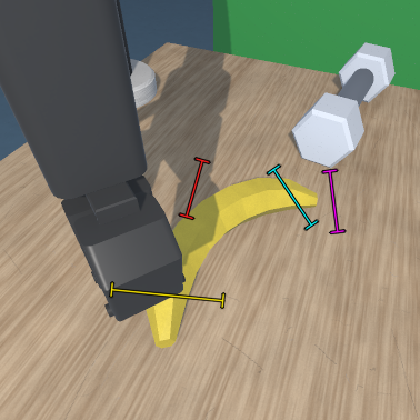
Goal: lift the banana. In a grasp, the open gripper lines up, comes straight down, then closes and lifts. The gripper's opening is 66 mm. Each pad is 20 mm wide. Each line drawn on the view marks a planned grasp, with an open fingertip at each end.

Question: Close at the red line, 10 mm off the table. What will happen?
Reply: A finger hits the banana on the way in.
